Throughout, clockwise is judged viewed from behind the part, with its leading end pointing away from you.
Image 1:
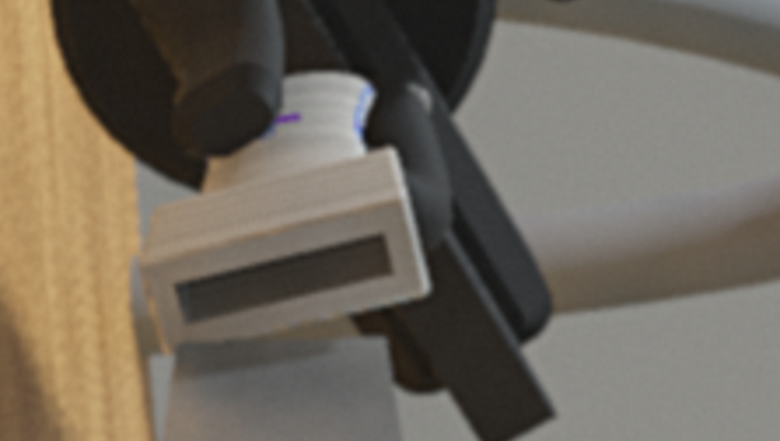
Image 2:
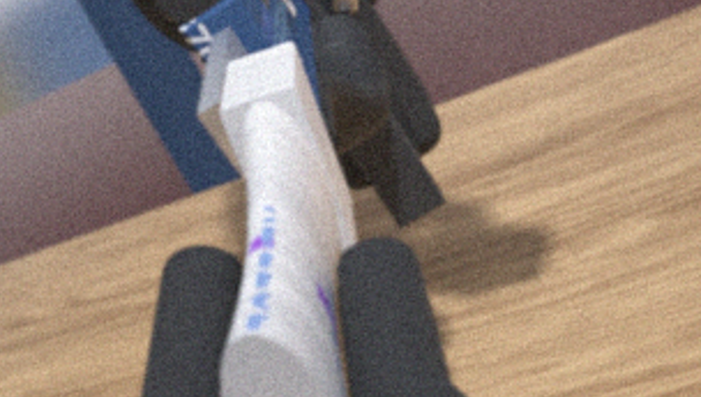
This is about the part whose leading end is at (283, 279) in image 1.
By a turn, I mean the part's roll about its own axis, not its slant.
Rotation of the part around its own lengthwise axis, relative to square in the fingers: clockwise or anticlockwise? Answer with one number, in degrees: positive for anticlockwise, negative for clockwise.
17

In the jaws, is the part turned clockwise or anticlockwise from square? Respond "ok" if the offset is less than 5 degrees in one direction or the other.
Anticlockwise

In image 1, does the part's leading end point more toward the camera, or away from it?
Toward
